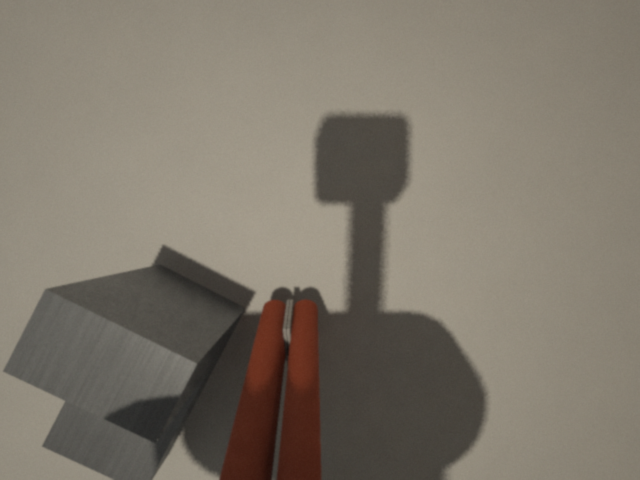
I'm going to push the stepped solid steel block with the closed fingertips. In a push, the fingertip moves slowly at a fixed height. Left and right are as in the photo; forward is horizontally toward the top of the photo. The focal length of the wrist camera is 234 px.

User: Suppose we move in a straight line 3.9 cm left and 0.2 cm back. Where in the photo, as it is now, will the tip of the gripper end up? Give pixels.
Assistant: (207, 323)

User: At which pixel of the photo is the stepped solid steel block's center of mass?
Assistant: (149, 362)

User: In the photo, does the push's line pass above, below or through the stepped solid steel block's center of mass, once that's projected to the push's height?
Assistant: Above it

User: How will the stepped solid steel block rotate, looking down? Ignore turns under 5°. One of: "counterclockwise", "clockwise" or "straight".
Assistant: counterclockwise

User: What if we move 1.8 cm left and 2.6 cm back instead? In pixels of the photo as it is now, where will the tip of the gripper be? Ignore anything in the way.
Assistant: (253, 373)
